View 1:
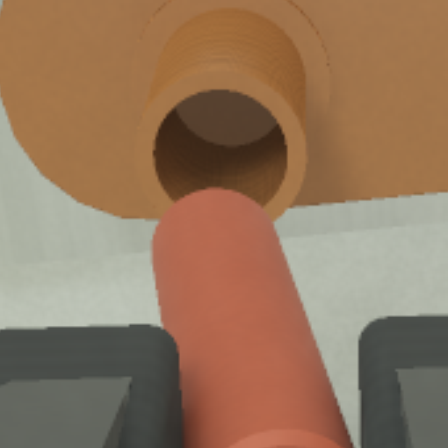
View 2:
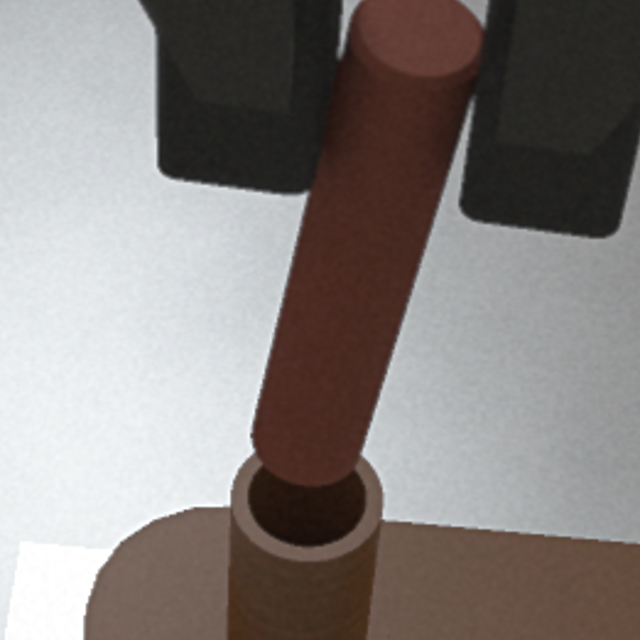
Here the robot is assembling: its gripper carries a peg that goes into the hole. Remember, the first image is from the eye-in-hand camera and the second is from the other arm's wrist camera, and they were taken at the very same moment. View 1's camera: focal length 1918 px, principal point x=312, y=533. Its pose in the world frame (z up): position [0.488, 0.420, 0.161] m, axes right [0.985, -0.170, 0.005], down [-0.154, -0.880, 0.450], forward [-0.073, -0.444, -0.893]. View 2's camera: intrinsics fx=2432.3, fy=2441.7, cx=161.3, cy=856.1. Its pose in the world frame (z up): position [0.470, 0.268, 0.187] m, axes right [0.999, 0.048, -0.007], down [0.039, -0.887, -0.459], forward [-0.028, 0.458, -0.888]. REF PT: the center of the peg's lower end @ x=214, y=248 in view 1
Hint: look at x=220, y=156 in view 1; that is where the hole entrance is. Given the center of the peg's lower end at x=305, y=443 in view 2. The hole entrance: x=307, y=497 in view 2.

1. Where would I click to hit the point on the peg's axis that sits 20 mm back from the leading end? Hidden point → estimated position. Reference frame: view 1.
x=241, y=353

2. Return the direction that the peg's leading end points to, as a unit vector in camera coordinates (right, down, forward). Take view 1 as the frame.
[-0.12, -0.44, 0.89]

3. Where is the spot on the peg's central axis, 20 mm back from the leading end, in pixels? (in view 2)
x=353, y=269

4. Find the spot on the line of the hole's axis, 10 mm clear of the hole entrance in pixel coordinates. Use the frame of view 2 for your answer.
x=313, y=420

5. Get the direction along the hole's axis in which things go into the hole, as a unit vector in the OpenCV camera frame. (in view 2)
[0.01, 0.46, 0.89]

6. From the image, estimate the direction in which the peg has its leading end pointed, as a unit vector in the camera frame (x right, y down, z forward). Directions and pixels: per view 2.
[-0.11, 0.44, 0.89]

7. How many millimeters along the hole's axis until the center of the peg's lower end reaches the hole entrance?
11.2 mm

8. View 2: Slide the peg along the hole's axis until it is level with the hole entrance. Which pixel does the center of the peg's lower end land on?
x=299, y=529

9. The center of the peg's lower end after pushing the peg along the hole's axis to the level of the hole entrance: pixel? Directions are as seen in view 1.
x=220, y=199

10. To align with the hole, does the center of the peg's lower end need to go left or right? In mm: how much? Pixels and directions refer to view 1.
0.4 mm left

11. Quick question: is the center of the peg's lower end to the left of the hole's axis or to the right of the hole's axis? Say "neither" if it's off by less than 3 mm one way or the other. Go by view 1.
neither

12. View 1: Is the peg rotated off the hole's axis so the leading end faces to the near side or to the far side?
far side

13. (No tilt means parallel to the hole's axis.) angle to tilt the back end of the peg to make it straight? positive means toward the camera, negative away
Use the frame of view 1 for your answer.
-1.7°

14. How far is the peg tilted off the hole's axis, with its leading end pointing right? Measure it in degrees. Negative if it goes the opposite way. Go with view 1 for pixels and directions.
-6.7

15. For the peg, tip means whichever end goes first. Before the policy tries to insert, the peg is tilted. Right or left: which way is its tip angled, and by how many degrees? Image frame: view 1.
Left, 6.7 degrees

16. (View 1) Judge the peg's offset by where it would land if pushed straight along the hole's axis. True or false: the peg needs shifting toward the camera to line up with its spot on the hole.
True

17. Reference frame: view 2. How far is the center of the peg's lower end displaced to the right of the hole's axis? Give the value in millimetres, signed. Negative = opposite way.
-0.5

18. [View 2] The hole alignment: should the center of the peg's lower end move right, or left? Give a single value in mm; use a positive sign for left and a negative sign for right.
-0.5
